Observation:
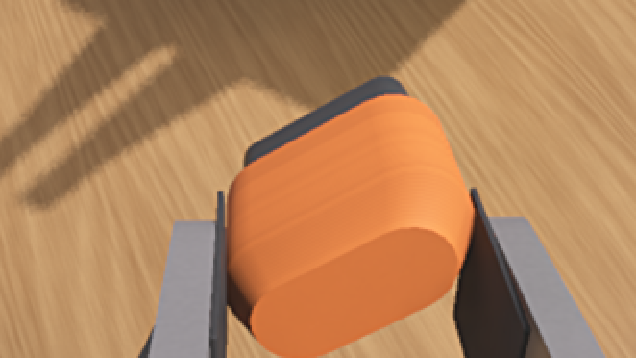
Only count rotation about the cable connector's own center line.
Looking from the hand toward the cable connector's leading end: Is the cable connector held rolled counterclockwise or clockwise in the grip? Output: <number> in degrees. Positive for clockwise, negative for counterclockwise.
-31.1
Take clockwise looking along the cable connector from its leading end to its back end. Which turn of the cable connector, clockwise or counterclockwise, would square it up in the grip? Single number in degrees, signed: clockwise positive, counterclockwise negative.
-31.1
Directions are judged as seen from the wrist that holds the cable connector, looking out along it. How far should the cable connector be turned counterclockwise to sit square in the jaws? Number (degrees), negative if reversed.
-31.1
